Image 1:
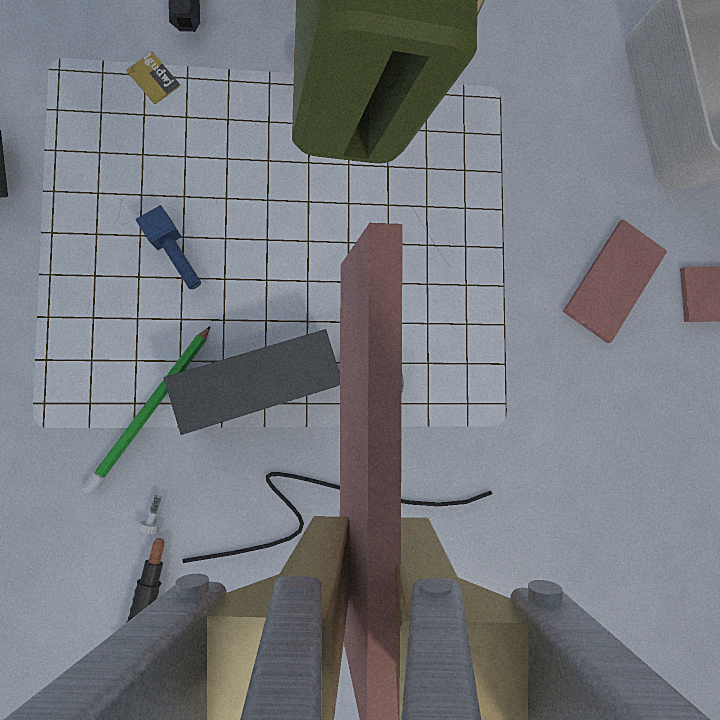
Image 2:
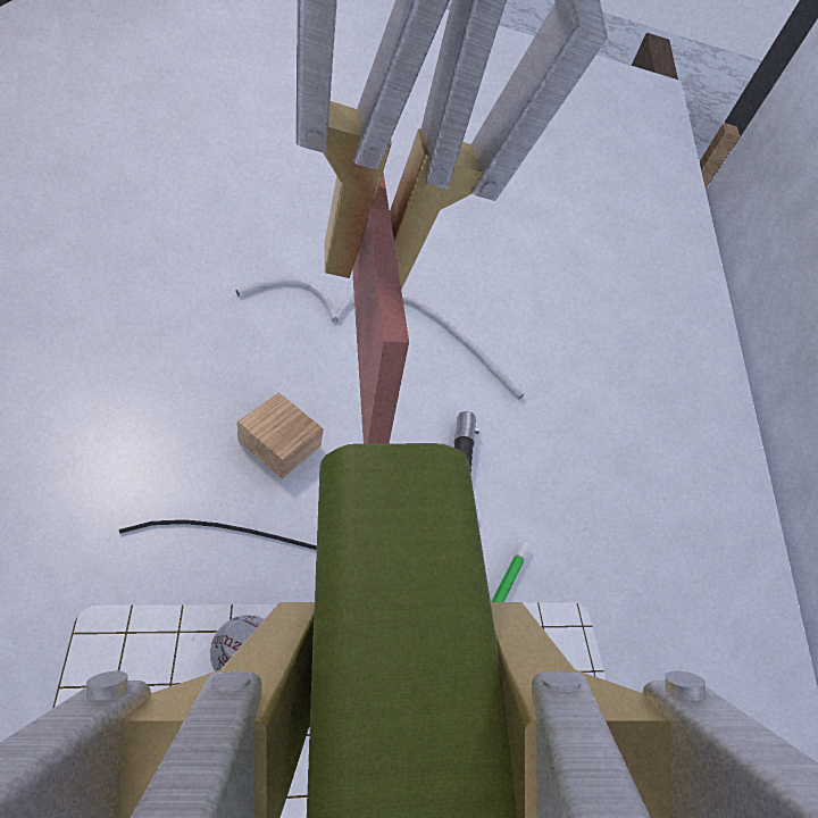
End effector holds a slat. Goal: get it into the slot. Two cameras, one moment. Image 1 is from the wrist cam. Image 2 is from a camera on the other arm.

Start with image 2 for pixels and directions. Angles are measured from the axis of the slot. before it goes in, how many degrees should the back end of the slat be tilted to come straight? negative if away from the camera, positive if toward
+2°
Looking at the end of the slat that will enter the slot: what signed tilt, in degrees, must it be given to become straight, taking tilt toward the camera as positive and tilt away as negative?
-2°
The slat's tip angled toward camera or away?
toward
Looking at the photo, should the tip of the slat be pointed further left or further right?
It should be pointed further left.
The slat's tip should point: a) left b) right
a
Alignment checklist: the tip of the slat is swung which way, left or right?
right
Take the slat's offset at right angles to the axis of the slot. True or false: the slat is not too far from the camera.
True
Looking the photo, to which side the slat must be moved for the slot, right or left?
Left
